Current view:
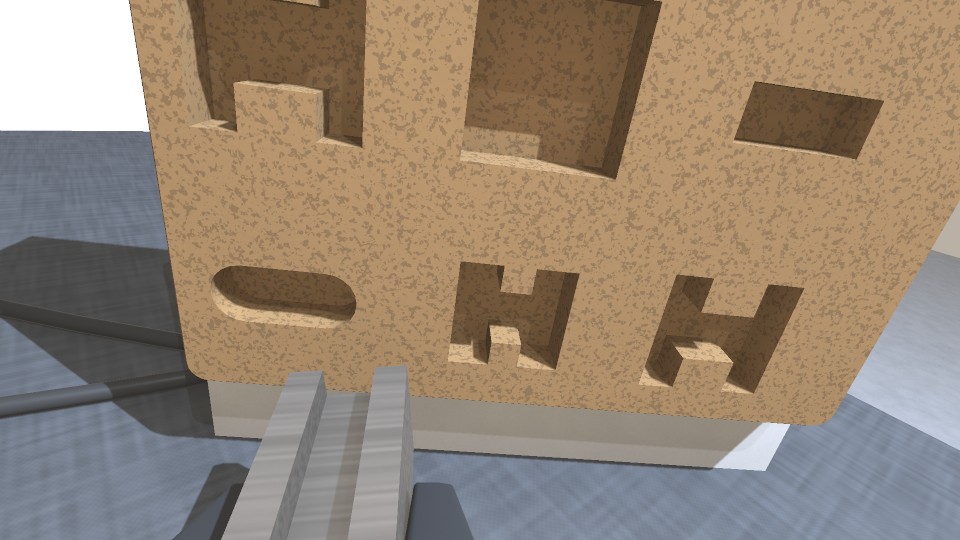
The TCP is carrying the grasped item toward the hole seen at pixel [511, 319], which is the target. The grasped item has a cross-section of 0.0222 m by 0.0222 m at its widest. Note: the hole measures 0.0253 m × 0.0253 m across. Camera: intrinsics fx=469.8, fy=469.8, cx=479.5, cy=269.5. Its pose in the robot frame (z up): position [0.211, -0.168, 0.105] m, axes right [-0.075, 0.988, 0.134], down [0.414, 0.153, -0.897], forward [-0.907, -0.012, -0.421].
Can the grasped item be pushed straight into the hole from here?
No. Swing the grasped item's rear end 3° left, pivoting on its tip. Twist it 8° clockwise, as seen from its rear end. Shift the grasped item 31.6 mm right and 16.2 mm toward the camera. Then push it straight in.

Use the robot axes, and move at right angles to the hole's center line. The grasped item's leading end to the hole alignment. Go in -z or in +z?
+z

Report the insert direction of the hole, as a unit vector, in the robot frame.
[-0.99, -0.12, 0.00]

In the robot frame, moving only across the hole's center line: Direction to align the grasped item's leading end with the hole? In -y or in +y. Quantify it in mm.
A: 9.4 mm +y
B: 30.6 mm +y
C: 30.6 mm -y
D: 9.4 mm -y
B

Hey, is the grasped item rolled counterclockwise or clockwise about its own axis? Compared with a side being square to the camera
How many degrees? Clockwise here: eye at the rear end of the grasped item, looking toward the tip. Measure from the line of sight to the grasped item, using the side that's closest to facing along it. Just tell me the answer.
Counterclockwise, 15°

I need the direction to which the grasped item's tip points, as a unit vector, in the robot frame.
[-0.98, -0.18, 0.01]

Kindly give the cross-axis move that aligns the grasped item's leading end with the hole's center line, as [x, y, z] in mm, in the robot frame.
[-3.7, 30.6, 17.5]

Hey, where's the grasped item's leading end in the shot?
[356, 408]

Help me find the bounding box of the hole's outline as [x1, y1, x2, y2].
[448, 262, 577, 369]

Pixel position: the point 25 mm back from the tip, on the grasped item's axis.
[335, 519]

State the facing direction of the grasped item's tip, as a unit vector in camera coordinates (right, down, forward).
[-0.10, -0.44, 0.89]

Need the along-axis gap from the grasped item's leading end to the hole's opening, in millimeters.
12.0 mm

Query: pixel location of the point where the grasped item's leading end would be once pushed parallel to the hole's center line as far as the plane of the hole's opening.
[366, 371]

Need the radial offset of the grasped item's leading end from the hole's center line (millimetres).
35.5 mm
